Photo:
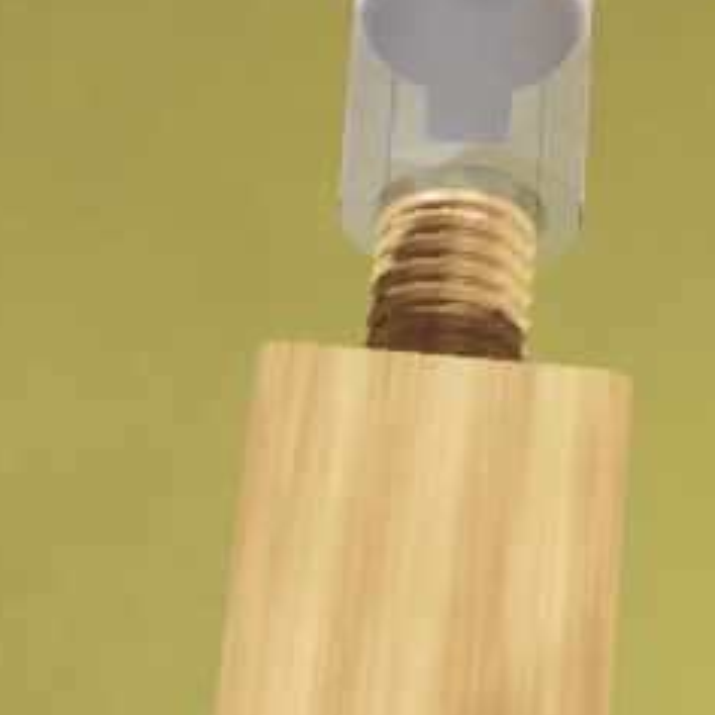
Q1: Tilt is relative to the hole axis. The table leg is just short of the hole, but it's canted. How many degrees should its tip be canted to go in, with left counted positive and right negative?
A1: +2°
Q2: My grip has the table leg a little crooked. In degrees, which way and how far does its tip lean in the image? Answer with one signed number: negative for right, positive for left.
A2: -2°
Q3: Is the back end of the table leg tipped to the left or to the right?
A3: left
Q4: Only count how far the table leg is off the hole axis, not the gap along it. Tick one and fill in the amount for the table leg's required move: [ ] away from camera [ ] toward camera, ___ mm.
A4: Away from camera, 9.4 mm
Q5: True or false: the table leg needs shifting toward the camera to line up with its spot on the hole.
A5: False
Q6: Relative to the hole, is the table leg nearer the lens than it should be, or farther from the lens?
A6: Nearer
